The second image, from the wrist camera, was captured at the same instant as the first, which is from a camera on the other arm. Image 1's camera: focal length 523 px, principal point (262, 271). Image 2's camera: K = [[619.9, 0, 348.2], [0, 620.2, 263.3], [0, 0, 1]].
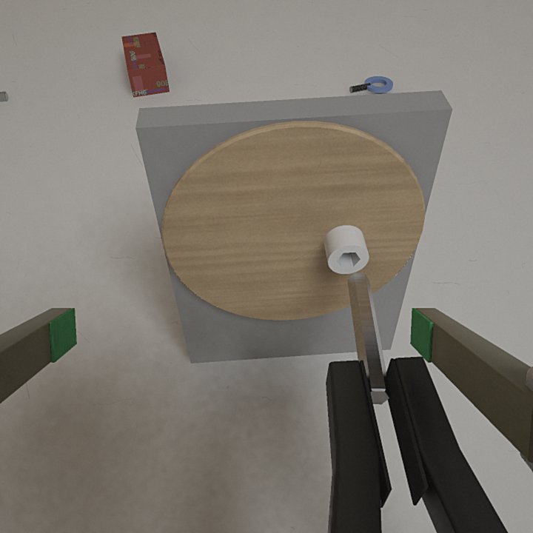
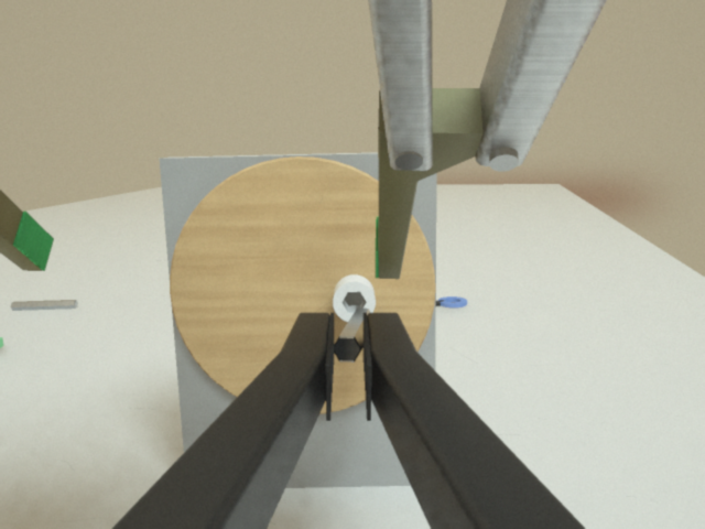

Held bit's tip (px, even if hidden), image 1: (358, 279)
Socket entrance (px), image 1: (348, 260)
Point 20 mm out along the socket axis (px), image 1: (359, 306)
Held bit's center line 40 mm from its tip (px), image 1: (373, 373)
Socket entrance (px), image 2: (354, 302)
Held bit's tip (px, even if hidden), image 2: (362, 318)
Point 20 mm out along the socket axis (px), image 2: (354, 320)
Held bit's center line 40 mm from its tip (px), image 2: (350, 342)
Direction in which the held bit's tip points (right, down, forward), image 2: [0.10, -0.07, 0.99]
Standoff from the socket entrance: 5.9 mm
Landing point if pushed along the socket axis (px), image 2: (362, 312)
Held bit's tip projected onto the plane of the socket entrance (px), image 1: (354, 266)
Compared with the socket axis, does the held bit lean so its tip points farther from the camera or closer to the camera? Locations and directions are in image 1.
Farther
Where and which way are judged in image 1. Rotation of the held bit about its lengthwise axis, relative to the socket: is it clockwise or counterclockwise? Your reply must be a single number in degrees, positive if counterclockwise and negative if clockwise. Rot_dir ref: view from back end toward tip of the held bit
-1.3
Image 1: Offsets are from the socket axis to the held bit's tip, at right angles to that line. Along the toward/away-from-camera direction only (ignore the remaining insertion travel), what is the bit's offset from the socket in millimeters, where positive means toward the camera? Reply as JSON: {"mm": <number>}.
{"mm": -4.0}
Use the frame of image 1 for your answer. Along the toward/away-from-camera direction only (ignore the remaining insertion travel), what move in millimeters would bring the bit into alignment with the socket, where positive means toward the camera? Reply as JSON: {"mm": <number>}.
{"mm": 4.0}
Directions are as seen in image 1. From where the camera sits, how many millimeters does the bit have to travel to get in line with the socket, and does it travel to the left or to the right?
1.5 mm, to the left
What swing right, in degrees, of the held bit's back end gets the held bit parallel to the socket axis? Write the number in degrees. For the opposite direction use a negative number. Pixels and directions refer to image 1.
3.3
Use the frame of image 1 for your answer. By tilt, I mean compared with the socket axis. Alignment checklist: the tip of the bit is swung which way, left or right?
right
